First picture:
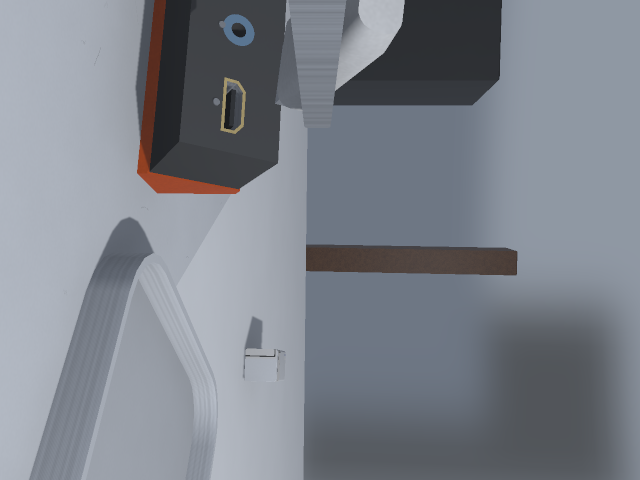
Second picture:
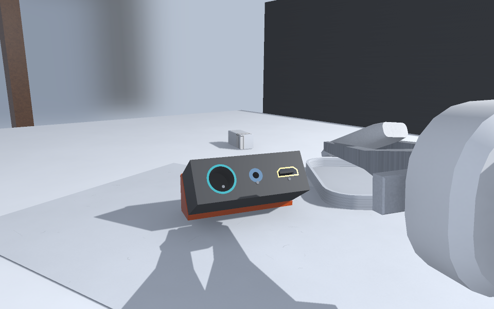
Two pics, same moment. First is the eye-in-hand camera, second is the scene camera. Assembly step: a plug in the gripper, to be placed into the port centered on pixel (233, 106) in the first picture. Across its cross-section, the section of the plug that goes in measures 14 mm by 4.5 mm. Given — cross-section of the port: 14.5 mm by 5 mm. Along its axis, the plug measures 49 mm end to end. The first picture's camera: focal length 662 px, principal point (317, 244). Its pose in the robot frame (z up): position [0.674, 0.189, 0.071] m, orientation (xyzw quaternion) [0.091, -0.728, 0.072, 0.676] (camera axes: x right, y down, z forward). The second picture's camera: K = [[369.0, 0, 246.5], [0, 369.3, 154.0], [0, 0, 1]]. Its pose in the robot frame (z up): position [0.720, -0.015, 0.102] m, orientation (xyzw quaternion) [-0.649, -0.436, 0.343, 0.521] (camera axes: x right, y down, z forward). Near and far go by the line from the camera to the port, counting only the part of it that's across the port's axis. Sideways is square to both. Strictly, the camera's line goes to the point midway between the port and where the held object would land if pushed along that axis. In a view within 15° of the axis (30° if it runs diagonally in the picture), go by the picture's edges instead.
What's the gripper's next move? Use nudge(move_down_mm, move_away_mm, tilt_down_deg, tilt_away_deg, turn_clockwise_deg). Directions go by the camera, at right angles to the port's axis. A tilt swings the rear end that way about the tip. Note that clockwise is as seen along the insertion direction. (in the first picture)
nudge(-3.7, 8.8, 2, 11, -2)
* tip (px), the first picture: (287, 76)
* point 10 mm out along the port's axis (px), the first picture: (247, 93)
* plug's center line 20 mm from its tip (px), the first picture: (318, 45)
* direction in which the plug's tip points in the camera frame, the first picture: [-0.35, 0.08, 0.93]
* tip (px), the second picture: (329, 153)
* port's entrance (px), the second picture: (287, 171)
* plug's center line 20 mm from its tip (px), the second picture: (353, 144)
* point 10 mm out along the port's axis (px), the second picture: (293, 167)
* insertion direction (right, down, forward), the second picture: [-0.33, 0.36, 0.87]
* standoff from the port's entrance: 41 mm
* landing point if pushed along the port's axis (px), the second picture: (299, 173)
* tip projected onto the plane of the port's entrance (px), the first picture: (223, 134)

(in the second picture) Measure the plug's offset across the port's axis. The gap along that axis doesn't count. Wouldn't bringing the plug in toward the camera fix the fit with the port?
Yes

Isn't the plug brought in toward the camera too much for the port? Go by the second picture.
No
